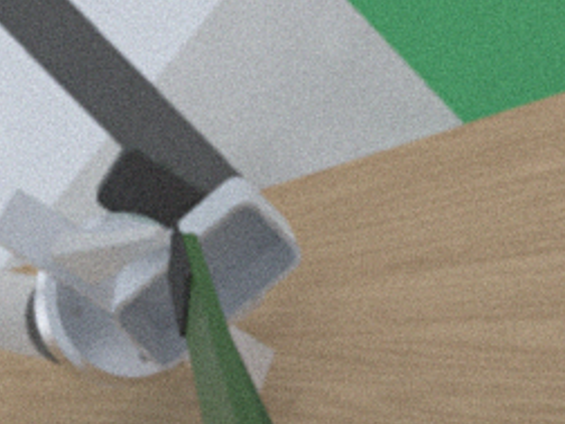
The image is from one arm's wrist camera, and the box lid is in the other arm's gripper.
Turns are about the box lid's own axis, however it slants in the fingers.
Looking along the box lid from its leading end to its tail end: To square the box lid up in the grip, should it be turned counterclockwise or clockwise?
counterclockwise

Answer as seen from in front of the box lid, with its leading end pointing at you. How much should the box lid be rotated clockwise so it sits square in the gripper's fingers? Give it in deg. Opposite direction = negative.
-13

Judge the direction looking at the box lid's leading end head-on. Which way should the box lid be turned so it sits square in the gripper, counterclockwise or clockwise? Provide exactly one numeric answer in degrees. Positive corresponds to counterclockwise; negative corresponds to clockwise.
13

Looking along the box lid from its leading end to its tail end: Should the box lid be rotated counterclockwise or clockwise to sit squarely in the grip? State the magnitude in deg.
13 deg counterclockwise
